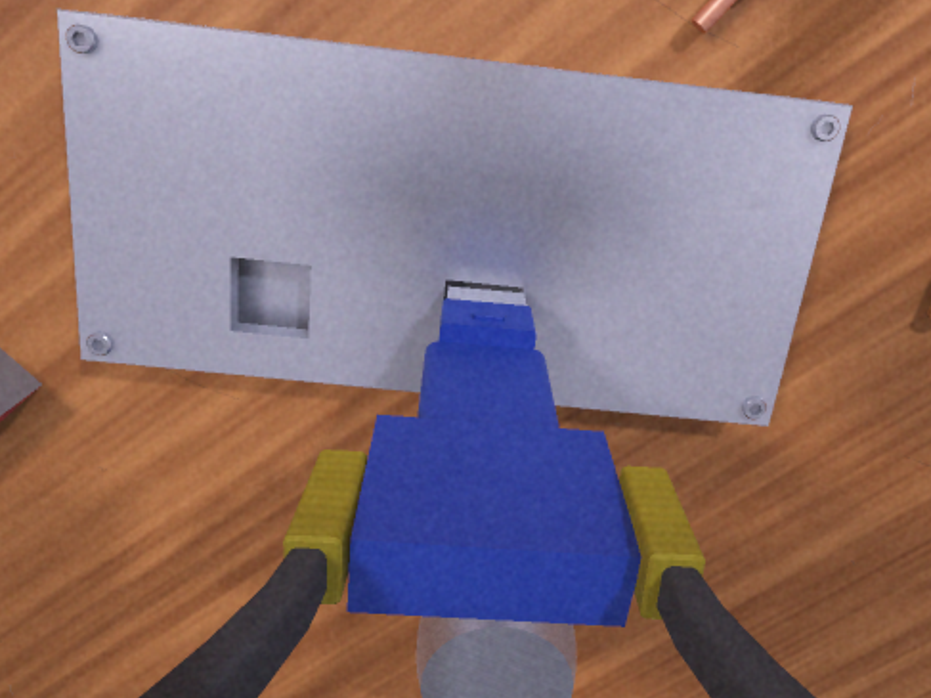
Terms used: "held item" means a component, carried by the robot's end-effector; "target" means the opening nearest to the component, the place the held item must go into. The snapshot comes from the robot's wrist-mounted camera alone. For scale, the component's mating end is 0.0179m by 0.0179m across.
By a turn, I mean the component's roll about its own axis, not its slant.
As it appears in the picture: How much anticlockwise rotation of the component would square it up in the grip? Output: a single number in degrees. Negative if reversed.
3

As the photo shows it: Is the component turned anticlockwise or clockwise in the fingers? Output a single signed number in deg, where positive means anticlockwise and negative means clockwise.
-3
